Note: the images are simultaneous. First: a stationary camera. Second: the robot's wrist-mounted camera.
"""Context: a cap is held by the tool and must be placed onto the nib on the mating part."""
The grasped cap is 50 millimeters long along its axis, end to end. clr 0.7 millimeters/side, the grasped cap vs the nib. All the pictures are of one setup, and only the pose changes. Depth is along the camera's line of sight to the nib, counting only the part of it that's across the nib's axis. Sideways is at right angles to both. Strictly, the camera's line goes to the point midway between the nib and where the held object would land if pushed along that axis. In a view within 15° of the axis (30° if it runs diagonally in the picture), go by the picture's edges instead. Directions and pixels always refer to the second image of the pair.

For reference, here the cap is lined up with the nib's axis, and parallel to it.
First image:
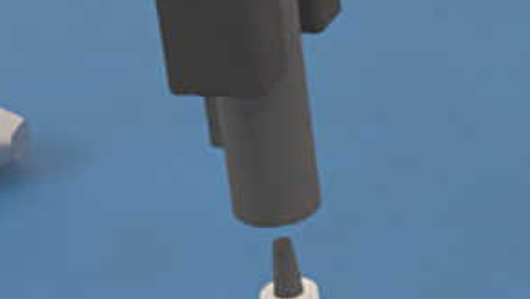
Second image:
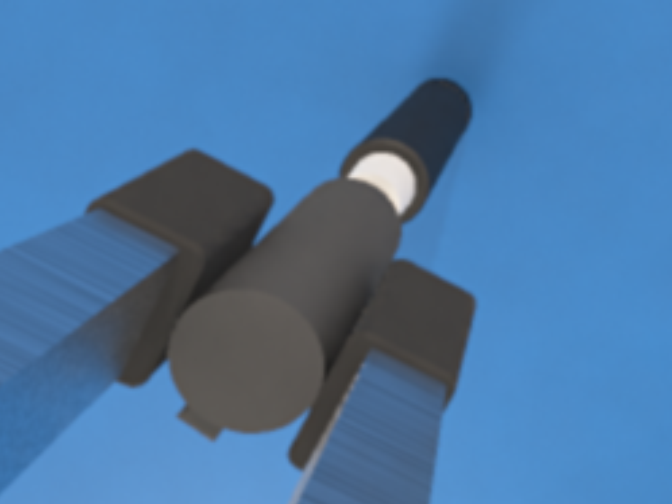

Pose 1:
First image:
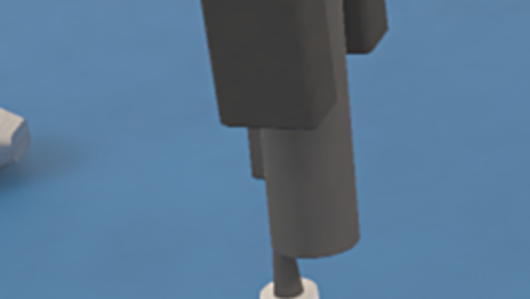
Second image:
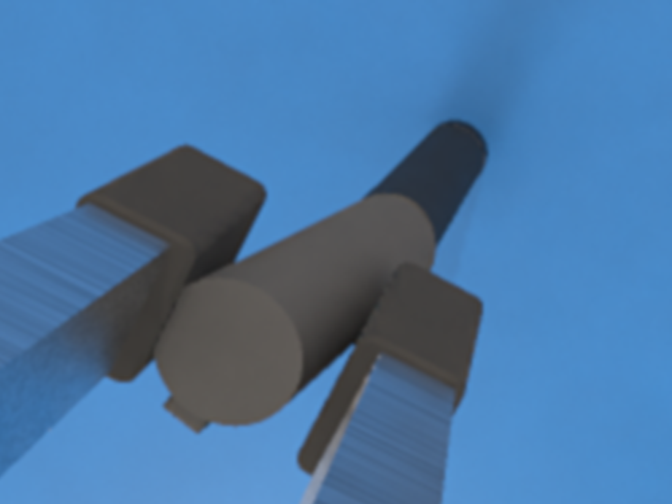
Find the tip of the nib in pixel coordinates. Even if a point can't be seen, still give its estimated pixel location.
(357, 278)
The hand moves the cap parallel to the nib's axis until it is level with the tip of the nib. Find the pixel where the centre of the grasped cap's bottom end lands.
(386, 244)

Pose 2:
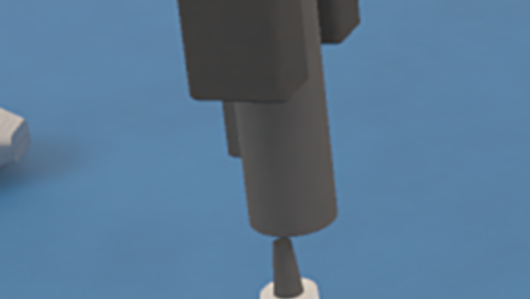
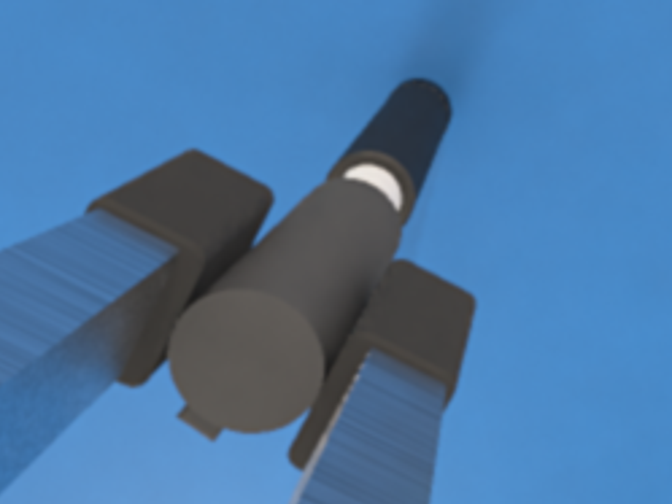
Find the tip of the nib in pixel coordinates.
(346, 235)
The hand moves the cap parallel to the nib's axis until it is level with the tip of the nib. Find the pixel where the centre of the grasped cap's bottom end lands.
(354, 220)

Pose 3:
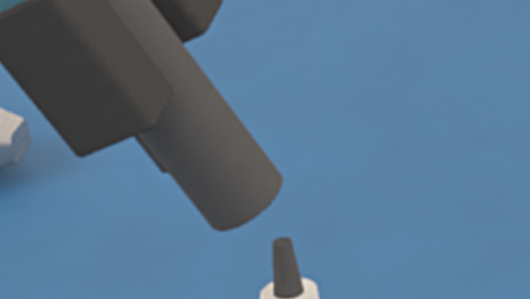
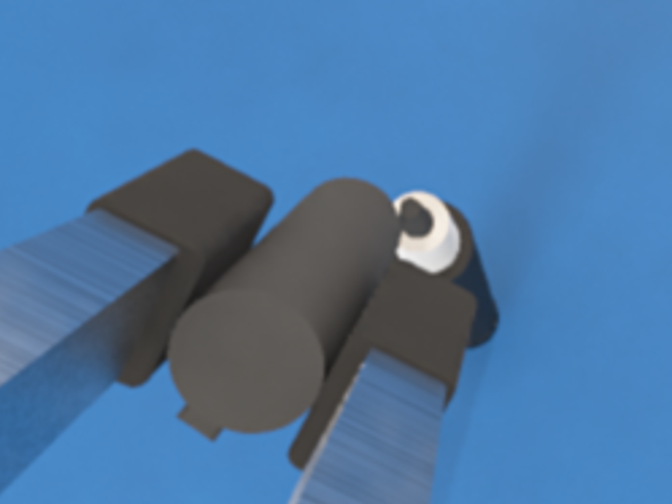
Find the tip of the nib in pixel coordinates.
(409, 207)
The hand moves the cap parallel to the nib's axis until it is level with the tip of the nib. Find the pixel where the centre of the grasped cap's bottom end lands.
(355, 234)

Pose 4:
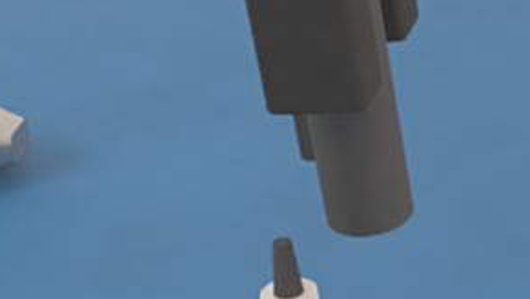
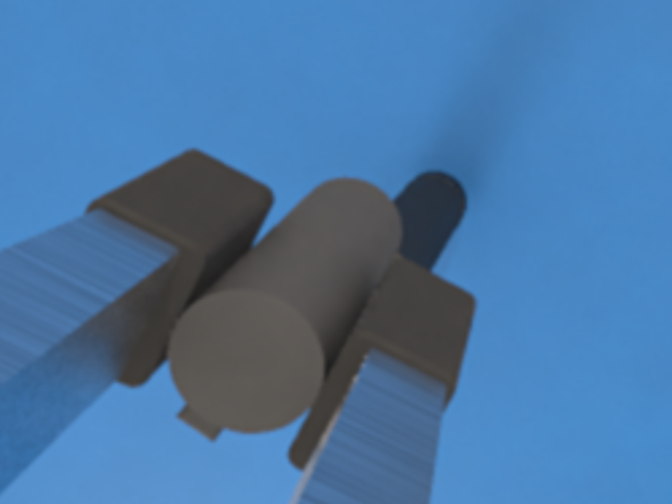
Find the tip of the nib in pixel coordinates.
(339, 324)
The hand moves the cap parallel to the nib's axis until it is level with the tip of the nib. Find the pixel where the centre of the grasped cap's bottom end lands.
(353, 224)

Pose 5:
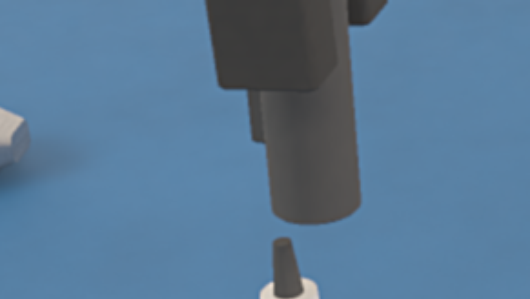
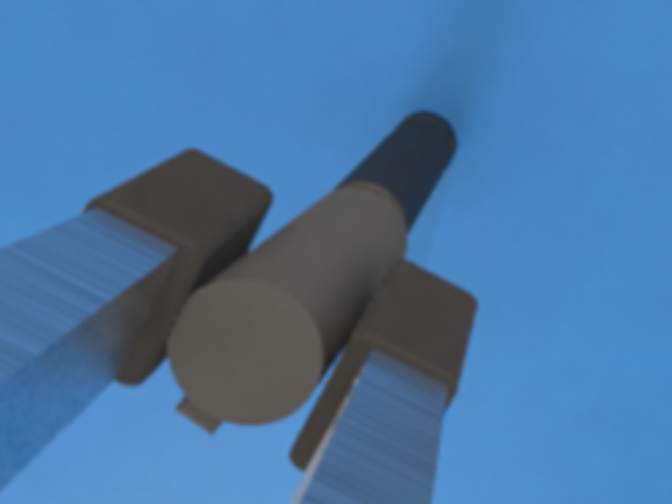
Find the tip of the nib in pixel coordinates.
(332, 263)
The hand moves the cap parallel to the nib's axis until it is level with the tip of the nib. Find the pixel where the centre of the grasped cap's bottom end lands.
(365, 225)
